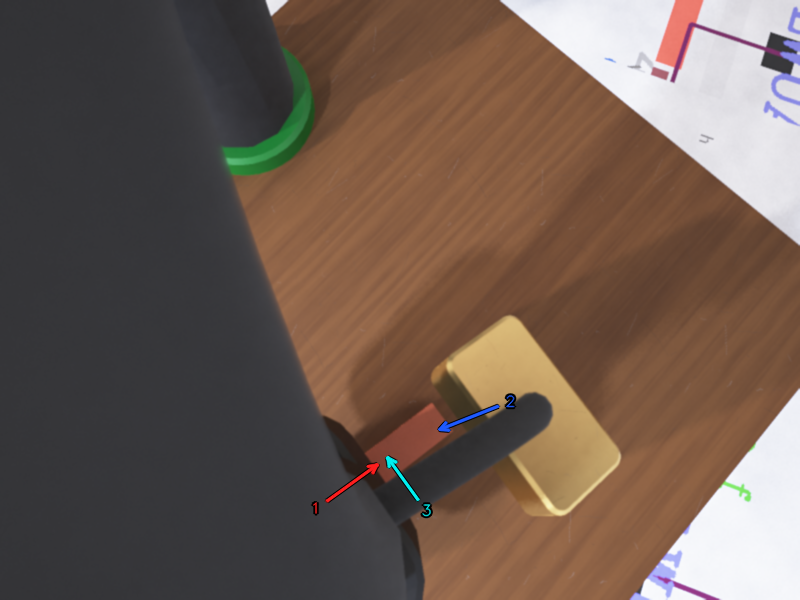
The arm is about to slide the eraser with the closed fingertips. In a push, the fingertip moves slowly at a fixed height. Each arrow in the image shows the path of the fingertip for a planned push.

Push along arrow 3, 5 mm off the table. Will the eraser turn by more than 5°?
Yes
